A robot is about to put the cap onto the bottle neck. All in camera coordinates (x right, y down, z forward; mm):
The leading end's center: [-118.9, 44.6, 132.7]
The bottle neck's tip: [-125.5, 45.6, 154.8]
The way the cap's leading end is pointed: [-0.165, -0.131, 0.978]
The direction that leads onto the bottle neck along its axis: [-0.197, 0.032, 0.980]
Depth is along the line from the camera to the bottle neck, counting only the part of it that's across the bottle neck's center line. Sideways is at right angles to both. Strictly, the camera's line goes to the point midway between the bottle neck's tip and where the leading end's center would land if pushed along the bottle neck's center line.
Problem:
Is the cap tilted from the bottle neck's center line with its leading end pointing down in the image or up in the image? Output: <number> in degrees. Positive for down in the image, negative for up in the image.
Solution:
-7.8
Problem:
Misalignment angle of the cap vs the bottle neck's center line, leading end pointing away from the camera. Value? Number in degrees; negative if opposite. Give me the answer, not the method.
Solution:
-5.4
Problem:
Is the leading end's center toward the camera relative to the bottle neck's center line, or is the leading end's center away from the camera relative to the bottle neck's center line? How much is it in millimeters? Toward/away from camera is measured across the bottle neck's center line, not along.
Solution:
2.1 mm toward
